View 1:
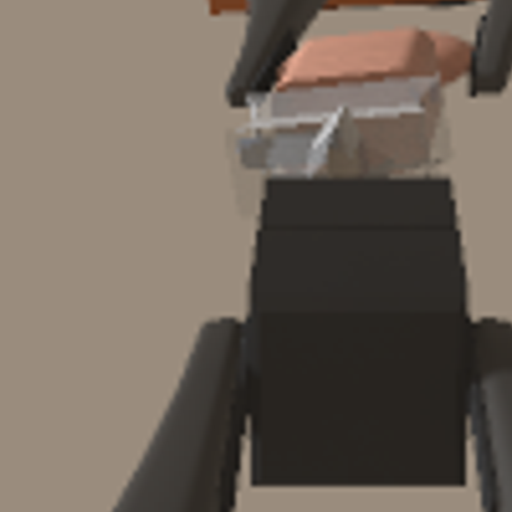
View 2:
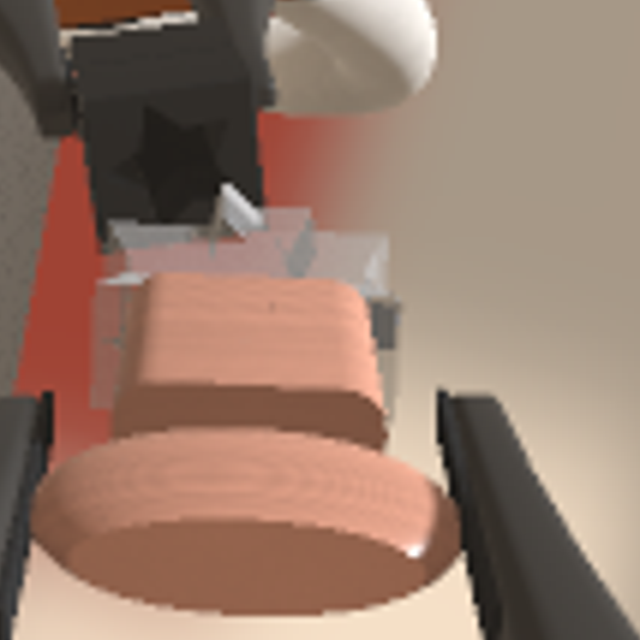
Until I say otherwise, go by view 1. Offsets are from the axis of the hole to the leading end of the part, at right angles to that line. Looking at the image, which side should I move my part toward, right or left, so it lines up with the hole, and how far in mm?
Right, 6 mm
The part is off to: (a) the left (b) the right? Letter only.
a
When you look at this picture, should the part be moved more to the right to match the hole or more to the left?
right
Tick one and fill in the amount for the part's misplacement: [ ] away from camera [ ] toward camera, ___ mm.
Away from camera, 3 mm
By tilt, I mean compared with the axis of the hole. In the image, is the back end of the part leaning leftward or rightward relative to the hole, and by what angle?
Rightward, 7.8°
